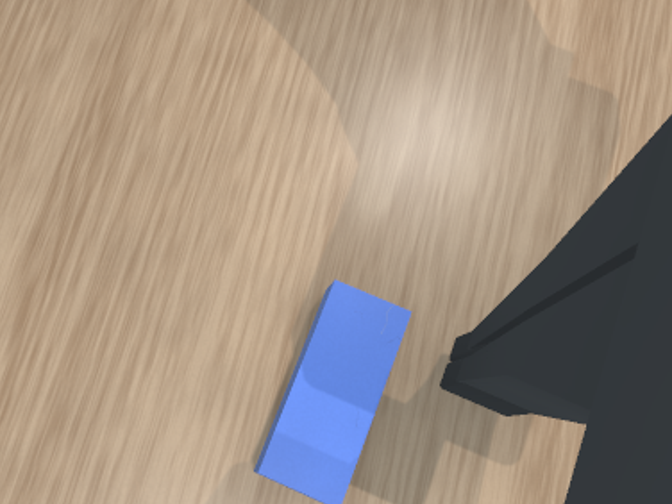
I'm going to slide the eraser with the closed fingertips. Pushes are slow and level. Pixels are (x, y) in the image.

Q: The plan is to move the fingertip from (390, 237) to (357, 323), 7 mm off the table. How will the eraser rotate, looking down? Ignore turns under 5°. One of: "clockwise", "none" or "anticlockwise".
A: none
